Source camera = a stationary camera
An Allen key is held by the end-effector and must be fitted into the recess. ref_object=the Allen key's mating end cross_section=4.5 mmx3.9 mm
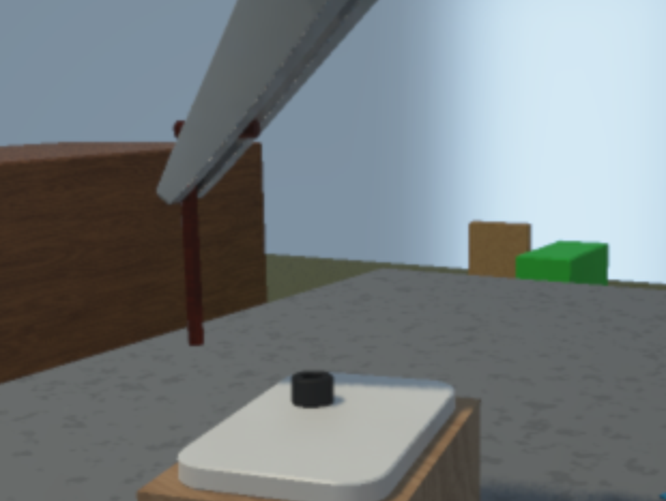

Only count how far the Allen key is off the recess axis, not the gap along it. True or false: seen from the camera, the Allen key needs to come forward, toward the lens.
True
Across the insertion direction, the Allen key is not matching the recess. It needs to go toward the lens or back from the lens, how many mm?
Toward the lens, 21.2 mm.
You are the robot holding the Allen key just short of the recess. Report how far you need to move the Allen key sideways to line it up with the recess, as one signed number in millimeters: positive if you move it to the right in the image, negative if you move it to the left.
+27.6 mm
